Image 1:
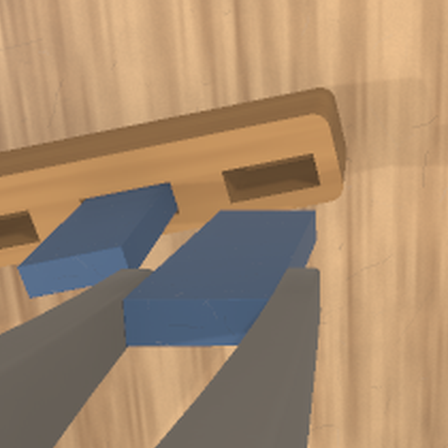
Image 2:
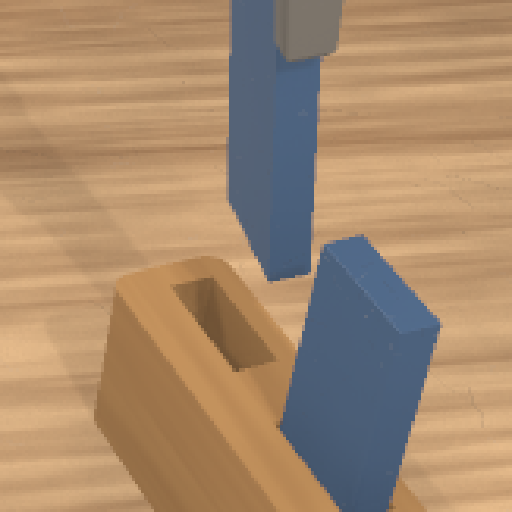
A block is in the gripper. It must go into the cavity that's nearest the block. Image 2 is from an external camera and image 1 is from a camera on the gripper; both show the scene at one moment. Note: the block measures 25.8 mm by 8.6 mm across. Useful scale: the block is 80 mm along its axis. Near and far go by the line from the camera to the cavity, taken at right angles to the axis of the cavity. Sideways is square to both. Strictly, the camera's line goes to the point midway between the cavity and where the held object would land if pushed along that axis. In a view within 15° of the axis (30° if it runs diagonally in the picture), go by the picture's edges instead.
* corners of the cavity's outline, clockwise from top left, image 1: (221, 171), (312, 153), (320, 185), (230, 203)
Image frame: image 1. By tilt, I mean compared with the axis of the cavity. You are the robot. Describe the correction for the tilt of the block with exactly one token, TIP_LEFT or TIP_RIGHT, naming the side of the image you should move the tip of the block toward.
TIP_LEFT
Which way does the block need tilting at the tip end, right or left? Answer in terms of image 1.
Left
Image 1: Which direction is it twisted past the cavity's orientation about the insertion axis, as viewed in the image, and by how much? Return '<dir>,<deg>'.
clockwise,11
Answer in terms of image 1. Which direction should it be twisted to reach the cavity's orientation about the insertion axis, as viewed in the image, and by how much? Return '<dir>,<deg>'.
counterclockwise,11
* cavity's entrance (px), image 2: (223, 322)
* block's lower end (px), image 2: (267, 236)
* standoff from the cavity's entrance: 21.7 mm
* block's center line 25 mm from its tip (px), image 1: (252, 247)
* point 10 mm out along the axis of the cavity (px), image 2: (230, 286)
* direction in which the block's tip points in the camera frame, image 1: [-0.01, -0.20, 0.98]
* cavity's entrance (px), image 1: (271, 178)
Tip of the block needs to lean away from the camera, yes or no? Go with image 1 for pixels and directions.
No
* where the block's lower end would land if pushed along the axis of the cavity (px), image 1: (277, 199)
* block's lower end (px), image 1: (268, 225)
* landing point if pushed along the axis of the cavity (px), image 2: (250, 315)
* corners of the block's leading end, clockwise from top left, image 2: (227, 199), (267, 191), (310, 274), (268, 283)
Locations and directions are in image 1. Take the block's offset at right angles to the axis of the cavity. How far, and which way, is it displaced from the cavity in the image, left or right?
3.7 mm right
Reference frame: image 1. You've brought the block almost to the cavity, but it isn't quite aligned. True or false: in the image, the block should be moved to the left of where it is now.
True
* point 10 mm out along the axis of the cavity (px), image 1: (267, 189)
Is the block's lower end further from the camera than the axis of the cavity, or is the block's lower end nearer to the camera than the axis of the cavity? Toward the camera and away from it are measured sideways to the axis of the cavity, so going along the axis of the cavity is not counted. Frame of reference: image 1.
further
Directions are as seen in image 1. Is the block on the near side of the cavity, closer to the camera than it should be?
No
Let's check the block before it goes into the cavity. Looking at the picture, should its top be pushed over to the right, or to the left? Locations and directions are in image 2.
Right
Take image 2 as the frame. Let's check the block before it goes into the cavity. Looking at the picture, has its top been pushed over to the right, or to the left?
Left
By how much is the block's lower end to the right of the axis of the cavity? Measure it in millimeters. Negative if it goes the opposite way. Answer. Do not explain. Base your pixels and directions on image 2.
5.2
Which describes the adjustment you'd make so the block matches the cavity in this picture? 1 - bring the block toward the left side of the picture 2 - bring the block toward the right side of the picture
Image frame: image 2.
1
